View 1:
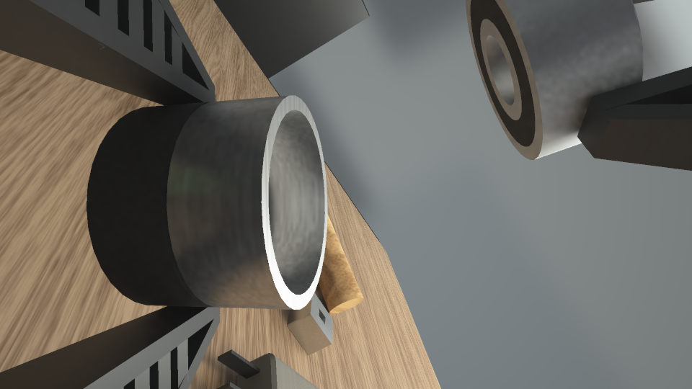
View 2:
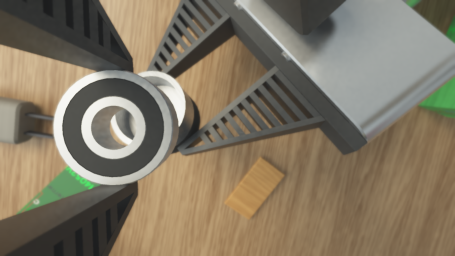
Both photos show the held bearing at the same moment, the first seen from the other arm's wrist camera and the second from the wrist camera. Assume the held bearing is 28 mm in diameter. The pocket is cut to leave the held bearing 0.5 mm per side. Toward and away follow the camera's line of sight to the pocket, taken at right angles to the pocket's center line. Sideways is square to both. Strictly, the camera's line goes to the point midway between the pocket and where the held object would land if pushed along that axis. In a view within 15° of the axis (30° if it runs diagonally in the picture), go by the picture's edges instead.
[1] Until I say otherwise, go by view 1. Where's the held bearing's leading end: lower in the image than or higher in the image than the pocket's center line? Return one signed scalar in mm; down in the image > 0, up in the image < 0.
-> -18.3
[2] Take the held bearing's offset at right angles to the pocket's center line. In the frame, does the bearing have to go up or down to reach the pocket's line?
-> It has to go down in the frame.
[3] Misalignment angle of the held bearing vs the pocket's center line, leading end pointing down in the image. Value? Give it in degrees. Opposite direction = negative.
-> +18
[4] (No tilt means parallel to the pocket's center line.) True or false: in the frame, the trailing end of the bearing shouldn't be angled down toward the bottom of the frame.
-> False
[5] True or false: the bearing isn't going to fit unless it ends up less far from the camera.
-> True
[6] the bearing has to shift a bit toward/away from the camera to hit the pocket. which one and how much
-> toward, 3.4 mm
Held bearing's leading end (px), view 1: (499, 71)
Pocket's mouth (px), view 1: (303, 201)
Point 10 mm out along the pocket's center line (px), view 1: (364, 200)
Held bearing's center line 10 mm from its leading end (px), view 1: (569, 42)
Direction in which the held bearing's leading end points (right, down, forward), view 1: [-0.92, 0.34, 0.21]
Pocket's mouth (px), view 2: (146, 108)
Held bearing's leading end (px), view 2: (129, 127)
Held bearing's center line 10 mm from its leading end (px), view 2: (116, 127)
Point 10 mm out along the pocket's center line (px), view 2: (134, 100)
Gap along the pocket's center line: 30.5 mm
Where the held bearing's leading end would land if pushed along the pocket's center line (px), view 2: (169, 143)
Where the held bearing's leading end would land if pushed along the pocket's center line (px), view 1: (301, 87)
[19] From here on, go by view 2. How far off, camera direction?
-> 16.5 mm too close to the camera.
